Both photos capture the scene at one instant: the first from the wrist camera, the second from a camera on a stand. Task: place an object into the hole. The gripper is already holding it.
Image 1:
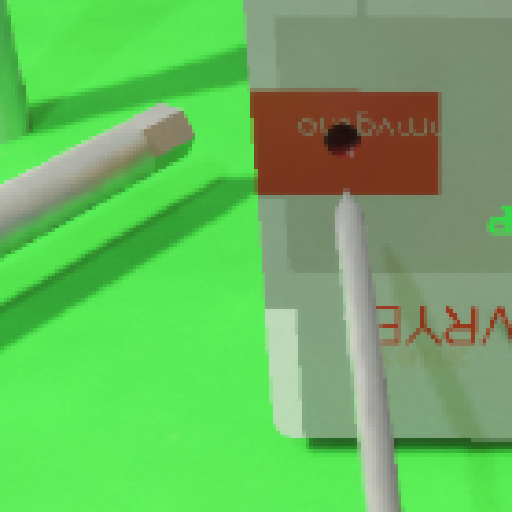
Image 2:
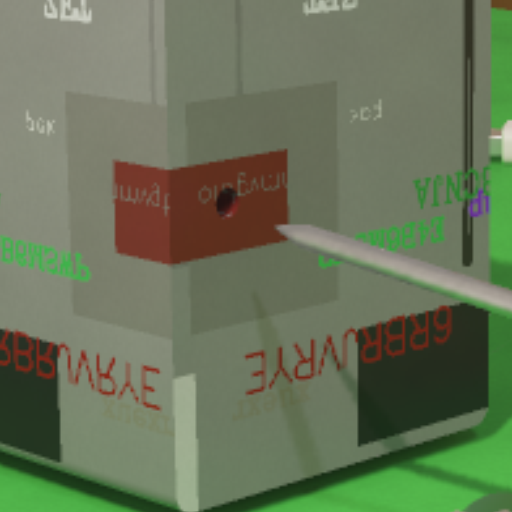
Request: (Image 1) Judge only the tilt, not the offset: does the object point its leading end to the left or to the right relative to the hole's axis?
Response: Left
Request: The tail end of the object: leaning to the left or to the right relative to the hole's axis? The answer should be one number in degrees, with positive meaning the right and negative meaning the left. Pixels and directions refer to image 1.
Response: 7
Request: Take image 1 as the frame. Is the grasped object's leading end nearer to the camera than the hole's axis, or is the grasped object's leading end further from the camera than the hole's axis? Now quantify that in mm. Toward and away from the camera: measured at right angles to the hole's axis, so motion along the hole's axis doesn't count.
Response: Further, 2 mm
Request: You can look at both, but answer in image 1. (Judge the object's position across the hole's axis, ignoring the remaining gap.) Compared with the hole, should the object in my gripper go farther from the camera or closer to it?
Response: It should go closer to the camera.
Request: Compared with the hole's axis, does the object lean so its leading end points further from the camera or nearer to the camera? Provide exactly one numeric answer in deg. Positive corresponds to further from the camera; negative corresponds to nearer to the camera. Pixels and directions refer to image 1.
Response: -7
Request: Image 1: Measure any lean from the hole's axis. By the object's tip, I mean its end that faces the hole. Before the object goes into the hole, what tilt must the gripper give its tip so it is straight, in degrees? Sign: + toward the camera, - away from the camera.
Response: -7°
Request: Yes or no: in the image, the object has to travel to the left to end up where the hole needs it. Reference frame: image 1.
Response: Yes
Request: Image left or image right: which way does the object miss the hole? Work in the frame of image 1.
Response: Image right
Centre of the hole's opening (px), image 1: (342, 140)
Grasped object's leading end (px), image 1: (346, 191)
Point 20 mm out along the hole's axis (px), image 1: (332, 231)
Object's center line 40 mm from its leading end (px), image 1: (379, 470)
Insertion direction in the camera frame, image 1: [0.01, -0.62, 0.78]
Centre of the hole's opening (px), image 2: (227, 203)
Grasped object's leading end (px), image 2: (276, 227)
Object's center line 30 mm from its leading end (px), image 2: (483, 295)
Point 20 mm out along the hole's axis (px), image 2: (346, 225)
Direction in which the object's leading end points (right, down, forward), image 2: [-0.76, -0.27, 0.59]
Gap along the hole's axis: 8 mm
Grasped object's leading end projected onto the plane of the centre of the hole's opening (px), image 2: (231, 218)
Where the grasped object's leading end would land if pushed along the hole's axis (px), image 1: (349, 158)
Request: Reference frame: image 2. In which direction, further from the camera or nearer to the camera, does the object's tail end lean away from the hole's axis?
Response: Further
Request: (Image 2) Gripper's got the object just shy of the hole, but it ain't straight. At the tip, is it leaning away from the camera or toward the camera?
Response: Toward
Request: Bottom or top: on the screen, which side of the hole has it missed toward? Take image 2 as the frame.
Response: bottom
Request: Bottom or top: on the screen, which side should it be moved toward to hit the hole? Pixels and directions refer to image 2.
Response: top
